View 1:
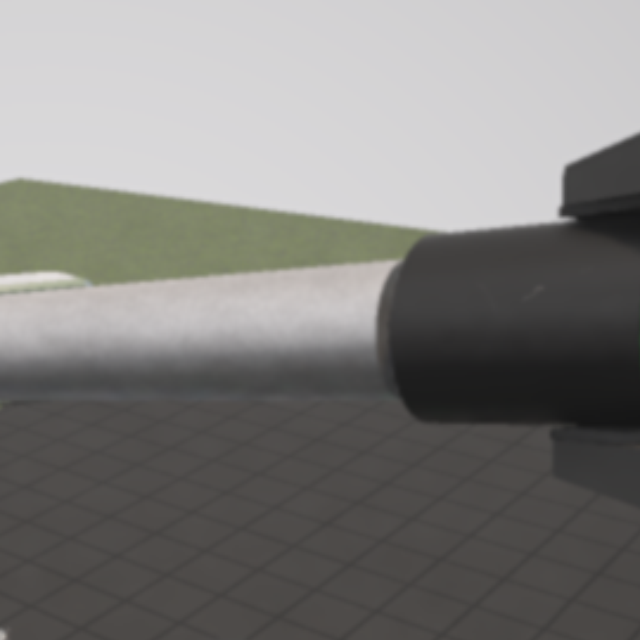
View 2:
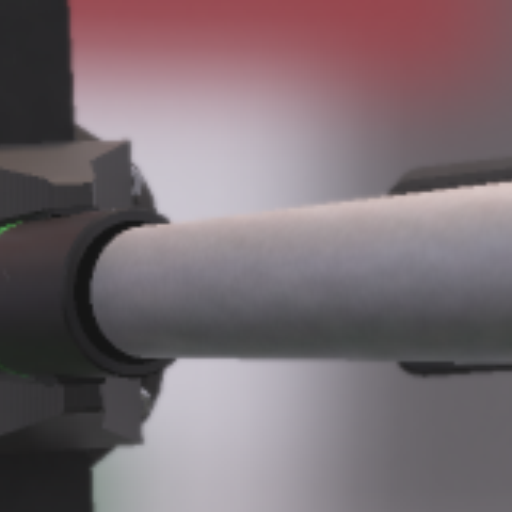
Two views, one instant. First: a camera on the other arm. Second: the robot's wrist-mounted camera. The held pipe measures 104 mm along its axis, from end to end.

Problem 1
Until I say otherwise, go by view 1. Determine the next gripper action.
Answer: It's lined up and straight, so guide it straight in.
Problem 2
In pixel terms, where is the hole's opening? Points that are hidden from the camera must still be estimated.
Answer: x=428, y=329
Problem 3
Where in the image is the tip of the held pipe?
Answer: x=407, y=330
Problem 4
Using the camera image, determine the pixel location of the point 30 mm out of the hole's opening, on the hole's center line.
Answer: x=190, y=339
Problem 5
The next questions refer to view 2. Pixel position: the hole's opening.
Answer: x=135, y=293
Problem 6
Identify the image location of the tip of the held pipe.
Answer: x=147, y=292
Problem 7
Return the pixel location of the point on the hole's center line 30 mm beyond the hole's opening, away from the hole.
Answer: x=301, y=283
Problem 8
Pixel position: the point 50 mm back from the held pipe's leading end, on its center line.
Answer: x=468, y=275
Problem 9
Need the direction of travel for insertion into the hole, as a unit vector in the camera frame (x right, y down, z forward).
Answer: [-0.48, -0.11, 0.87]
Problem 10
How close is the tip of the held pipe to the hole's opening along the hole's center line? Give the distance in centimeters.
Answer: 0.2 cm
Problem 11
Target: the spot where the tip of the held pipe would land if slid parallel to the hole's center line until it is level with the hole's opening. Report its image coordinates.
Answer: x=135, y=293
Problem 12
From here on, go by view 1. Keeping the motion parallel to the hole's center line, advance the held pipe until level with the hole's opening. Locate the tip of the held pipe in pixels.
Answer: x=428, y=329
